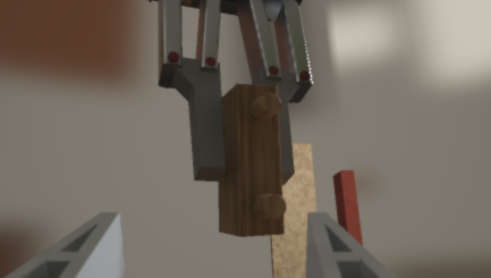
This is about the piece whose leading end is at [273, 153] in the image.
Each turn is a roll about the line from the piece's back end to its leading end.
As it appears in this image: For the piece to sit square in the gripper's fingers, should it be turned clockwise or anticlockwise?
clockwise
